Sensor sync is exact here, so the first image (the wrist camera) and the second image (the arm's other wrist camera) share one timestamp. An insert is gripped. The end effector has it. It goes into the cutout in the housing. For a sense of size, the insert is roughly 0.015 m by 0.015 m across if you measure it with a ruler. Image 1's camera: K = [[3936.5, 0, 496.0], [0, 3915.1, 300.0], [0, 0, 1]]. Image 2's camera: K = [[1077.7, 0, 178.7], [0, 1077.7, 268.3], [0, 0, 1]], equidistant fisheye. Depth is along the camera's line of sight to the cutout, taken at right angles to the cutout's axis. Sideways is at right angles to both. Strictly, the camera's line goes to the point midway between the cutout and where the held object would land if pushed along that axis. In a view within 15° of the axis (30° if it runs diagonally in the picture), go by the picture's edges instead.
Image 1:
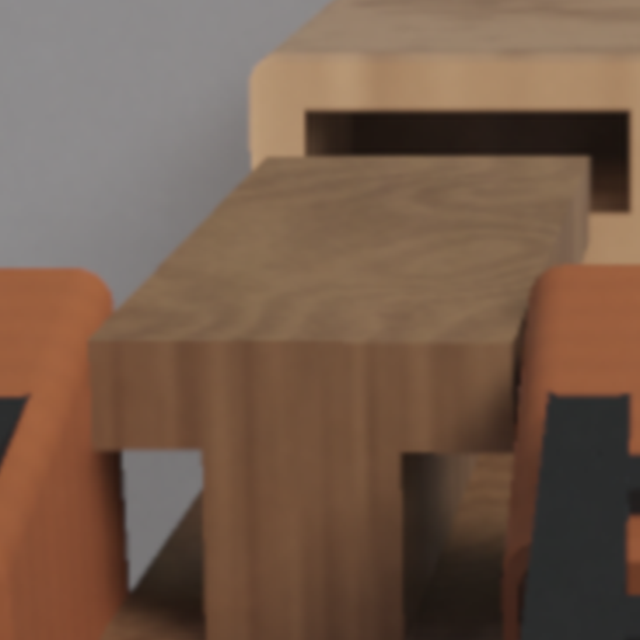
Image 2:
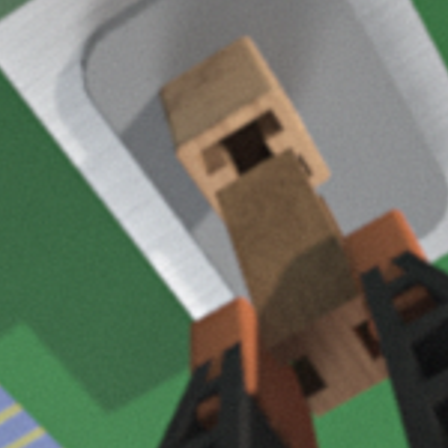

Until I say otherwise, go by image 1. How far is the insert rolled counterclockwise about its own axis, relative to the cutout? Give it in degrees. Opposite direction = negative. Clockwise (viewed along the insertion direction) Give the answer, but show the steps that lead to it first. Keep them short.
Across its tip, its midline runs from [269, 314] to [590, 316]
Matched to the cutout, that would run from [269, 314] to [590, 316]
So it's rolled about 0°
=> 0
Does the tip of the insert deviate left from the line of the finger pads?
no
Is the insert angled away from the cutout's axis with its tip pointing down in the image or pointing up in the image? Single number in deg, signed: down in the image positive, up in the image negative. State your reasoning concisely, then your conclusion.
Tip at [429, 315]
30 mm back along its center line: [353, 456]
If it were straight, that would be at [353, 456]
The difference has a component of 0.0 px down in the image
At about 24.82 px/mm, that's 0.0 / 24.82 = 0.0 mm
Its rear end leans asin(0.0 / 30) = 0° that way
=> 0
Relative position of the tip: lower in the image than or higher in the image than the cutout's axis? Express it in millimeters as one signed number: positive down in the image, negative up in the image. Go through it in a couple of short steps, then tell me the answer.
Tip at [429, 315], cutout at [468, 270]
Gap along the axis ≈ 14.3 mm
Pushed straight in, it lands at [457, 263]
Its miss has a component of 6.3 px up in the image
Scale that way ≈ 19.54 px/mm
Offset = 6.3 / 19.54 = 0.3 mm
=> -0.3
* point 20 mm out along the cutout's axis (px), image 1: [428, 346]
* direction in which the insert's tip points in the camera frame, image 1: [0.08, -0.18, 0.98]
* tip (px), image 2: [273, 201]
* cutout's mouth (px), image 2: [254, 164]
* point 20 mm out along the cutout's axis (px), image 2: [277, 218]
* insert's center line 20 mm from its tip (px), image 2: [299, 262]
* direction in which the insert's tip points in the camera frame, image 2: [-0.13, -0.52, 0.84]
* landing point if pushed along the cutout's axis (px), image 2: [258, 164]
